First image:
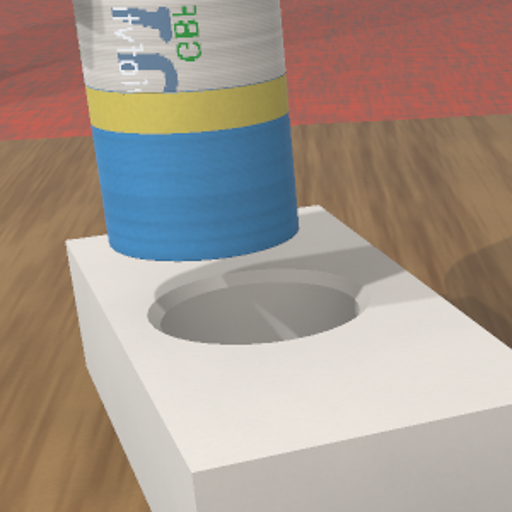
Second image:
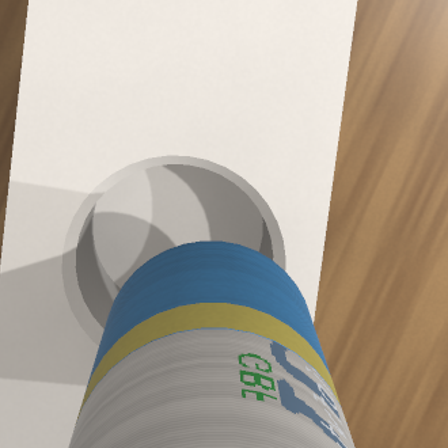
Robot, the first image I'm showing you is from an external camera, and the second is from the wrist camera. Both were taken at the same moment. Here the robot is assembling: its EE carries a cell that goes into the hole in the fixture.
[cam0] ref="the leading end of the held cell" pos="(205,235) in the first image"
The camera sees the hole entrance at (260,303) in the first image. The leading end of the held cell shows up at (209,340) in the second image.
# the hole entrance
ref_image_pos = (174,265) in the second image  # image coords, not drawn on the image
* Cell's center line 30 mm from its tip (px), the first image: (185,61)
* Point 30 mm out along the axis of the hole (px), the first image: (242,135)
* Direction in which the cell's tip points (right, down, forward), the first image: [0.03, 0.92, 0.40]
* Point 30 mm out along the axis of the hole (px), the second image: (165,355)
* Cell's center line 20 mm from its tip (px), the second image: (210,422)
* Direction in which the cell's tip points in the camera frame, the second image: [-0.03, -0.08, 1.00]
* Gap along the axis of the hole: 11.7 mm
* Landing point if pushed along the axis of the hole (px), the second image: (208,307)
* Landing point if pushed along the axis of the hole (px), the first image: (213,298)
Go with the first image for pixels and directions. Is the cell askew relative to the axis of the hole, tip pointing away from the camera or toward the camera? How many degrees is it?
Toward, 1.2°
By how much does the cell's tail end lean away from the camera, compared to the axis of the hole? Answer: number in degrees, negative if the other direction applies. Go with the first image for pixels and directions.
1.2
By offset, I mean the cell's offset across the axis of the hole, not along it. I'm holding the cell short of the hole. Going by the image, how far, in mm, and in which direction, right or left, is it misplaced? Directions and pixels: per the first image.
8.2 mm, left
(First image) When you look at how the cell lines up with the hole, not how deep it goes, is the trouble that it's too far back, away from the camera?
Yes
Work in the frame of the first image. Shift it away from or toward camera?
Toward
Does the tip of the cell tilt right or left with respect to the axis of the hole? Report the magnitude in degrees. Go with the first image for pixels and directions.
0.0°
